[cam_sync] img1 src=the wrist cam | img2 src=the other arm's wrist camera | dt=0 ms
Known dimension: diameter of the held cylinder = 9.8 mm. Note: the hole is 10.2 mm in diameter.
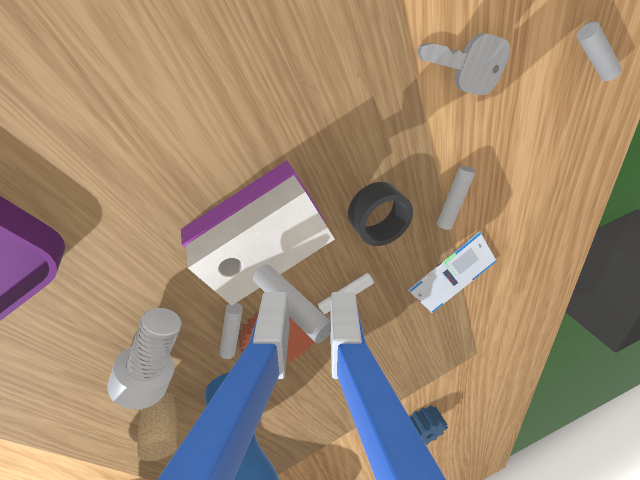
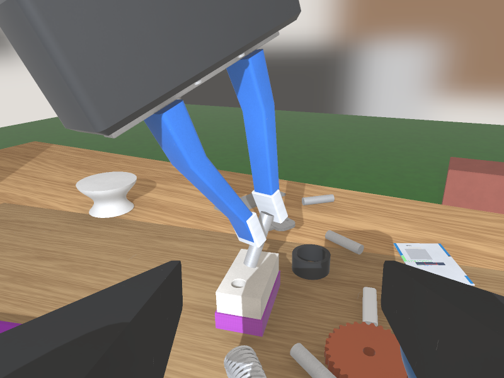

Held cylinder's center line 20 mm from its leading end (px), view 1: (291, 301)
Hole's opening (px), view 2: (238, 283)
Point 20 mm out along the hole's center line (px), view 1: (238, 298)
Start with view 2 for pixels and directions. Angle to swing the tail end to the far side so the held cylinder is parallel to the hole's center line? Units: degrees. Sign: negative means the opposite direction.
-13
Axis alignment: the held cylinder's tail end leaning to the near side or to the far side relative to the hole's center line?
Far side
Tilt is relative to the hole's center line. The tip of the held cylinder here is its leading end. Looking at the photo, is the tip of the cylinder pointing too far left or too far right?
It's pointing too far left.
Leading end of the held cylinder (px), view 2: (249, 264)
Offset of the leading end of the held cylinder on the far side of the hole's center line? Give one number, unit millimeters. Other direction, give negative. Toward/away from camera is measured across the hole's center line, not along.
9.0
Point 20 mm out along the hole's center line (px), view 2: (237, 258)
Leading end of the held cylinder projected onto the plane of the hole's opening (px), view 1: (258, 261)
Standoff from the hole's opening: 9.0 mm
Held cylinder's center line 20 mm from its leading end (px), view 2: (258, 239)
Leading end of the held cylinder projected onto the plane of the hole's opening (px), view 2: (250, 275)
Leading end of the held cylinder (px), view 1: (262, 273)
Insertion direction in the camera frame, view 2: [0.02, 0.93, 0.37]
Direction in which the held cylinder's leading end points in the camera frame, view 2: [-0.31, 0.94, 0.13]
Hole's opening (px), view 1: (230, 267)
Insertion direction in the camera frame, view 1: [-0.34, -0.56, 0.75]
